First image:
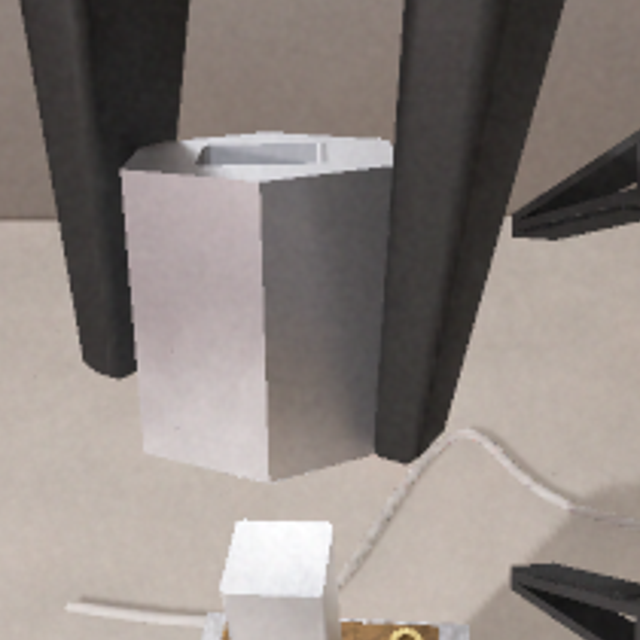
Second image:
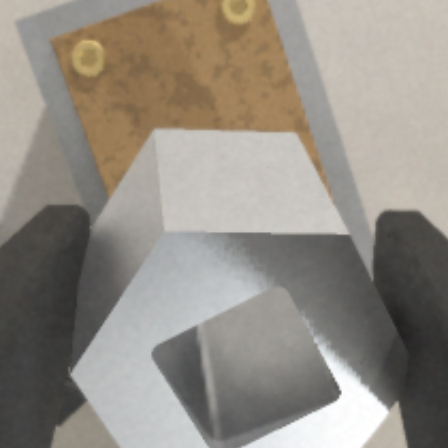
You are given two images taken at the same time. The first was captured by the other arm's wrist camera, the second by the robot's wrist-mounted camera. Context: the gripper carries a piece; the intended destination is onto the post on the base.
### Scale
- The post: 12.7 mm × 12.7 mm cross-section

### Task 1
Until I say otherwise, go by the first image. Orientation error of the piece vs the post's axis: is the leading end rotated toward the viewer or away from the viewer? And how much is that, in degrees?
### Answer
toward, 14°

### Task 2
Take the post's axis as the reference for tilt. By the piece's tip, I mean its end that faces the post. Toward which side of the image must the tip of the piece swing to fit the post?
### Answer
Right

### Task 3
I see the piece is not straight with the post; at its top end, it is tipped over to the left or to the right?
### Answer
It is tipped to the right.

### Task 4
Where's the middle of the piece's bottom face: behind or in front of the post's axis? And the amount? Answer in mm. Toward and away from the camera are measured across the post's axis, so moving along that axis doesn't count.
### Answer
in front, 0.3 mm

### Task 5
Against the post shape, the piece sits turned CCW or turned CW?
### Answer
CCW
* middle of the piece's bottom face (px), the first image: (271, 422)
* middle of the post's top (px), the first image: (277, 557)
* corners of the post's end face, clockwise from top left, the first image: (237, 520), (332, 523), (321, 597), (218, 593)
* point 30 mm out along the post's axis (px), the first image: (250, 363)
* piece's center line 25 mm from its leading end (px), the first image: (265, 202)
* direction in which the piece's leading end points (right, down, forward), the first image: [0.02, 0.93, 0.38]
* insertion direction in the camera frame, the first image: [0.08, 0.79, 0.60]
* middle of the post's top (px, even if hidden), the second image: (225, 219)
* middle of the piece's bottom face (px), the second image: (219, 244)
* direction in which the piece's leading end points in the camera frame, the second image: [-0.12, -0.43, 0.90]
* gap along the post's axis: 21.7 mm
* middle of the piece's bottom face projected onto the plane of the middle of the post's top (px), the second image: (215, 223)
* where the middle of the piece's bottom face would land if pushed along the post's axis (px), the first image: (289, 557)

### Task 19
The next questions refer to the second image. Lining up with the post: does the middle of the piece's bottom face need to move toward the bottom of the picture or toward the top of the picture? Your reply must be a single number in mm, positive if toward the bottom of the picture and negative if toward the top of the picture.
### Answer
-0.5

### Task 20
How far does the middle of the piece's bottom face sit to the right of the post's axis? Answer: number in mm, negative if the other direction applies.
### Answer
-1.4
